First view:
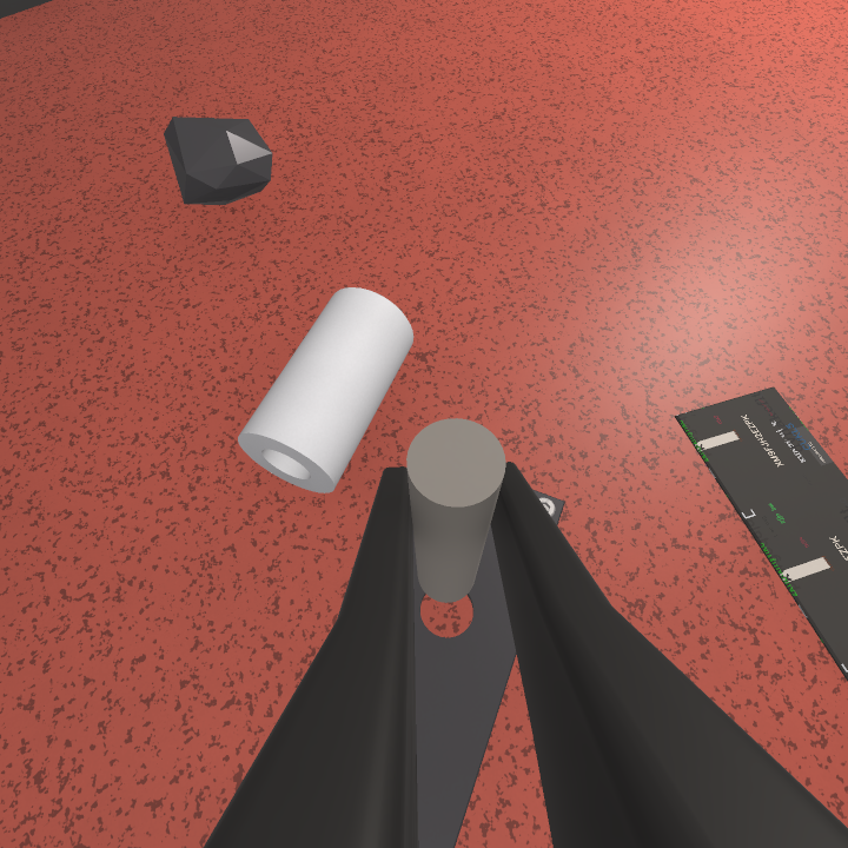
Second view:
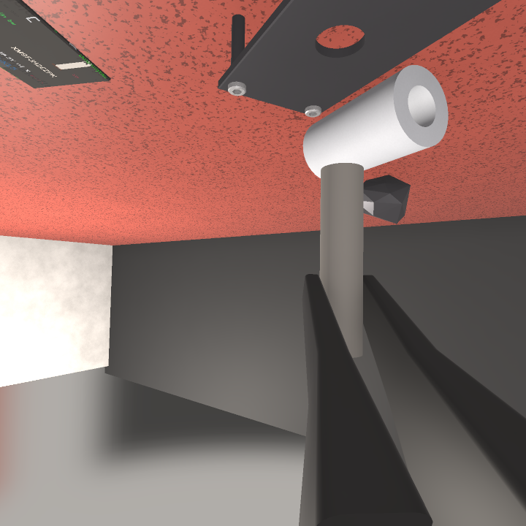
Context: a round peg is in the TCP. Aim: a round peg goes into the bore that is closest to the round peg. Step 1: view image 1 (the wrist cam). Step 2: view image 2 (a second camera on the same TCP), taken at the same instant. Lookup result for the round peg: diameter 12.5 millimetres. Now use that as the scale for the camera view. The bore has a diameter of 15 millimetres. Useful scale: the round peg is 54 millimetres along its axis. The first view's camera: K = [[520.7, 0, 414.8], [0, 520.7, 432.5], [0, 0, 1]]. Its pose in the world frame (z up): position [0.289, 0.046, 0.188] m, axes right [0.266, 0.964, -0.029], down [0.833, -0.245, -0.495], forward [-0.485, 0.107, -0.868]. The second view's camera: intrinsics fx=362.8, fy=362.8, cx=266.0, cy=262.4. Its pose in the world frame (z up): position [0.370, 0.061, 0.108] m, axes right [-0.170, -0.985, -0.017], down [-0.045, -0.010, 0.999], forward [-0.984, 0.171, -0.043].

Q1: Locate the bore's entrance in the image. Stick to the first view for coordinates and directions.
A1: (446, 609)
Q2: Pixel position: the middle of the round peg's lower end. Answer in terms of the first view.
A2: (446, 573)
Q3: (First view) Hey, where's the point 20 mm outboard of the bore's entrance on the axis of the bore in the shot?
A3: (448, 592)
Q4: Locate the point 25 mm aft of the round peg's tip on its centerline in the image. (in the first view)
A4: (449, 535)
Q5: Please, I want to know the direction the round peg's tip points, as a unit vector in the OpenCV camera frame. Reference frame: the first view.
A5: [0.03, 0.49, 0.87]
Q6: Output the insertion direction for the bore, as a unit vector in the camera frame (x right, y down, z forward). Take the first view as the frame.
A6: [0.03, 0.50, 0.87]
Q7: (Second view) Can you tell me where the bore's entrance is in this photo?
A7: (339, 42)
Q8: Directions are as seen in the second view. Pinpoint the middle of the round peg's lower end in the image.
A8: (342, 169)
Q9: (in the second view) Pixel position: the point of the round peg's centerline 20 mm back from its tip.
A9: (341, 236)
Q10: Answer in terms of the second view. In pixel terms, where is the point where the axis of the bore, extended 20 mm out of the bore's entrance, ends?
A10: (339, 107)
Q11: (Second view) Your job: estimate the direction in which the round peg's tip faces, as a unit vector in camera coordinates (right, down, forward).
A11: [0.02, -1.00, 0.04]
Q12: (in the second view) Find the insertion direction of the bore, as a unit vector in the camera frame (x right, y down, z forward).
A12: [0.02, -1.00, 0.04]
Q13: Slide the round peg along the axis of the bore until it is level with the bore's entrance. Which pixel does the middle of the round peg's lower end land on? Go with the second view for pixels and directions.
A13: (343, 42)
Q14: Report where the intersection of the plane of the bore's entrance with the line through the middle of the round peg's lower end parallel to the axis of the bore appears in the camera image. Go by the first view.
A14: (443, 609)
